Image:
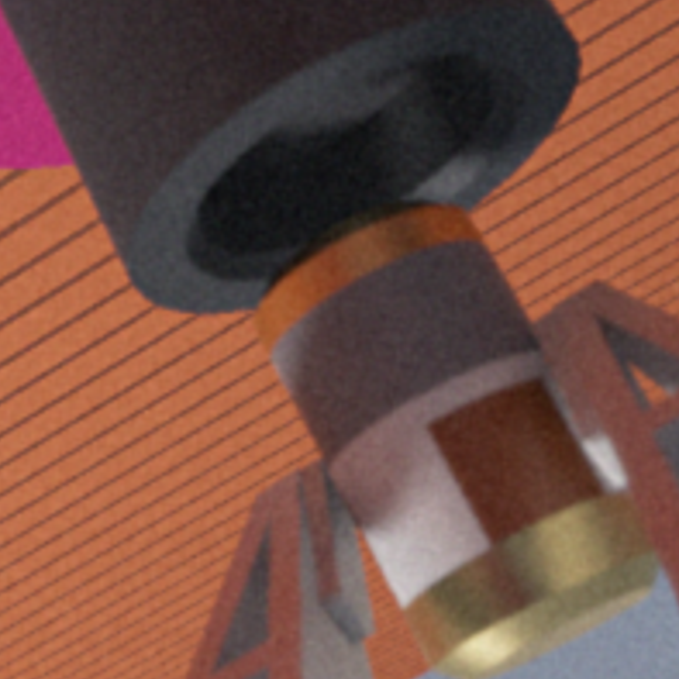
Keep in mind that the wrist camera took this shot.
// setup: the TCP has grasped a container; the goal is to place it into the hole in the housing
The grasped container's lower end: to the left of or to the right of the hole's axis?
Left
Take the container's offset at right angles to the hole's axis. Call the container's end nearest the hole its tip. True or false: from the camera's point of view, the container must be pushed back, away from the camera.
False
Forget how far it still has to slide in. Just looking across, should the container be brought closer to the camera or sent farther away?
closer
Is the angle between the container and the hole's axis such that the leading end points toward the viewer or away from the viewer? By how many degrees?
Toward, 4°
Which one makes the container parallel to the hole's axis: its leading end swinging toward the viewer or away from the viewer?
Away
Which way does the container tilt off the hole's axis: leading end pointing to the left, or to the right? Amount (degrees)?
0°
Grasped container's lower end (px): (351, 253)
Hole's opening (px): (356, 174)
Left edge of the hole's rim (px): (211, 254)
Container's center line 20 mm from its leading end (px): (465, 461)
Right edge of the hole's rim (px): (504, 93)
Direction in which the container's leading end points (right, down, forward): [-0.42, -0.84, 0.34]
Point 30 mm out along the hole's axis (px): (528, 484)
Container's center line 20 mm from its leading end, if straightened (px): (461, 458)
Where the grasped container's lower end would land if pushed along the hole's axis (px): (324, 203)
